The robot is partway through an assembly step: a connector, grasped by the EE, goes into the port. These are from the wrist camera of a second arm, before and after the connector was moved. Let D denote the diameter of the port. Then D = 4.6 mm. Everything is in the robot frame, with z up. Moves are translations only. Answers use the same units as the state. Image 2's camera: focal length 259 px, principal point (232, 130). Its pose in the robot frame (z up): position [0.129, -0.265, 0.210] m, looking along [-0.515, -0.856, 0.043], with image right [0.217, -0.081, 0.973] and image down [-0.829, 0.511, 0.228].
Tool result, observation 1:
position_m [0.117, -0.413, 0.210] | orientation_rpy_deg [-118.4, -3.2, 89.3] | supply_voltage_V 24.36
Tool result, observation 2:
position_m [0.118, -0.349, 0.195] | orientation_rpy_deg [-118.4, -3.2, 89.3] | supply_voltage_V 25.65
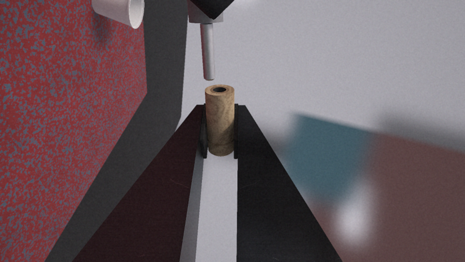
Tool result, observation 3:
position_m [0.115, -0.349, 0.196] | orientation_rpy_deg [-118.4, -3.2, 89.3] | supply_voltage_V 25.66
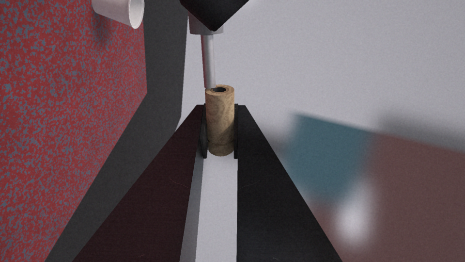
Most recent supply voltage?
25.66 V
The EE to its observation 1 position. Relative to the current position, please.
[0.002, -0.064, 0.014]
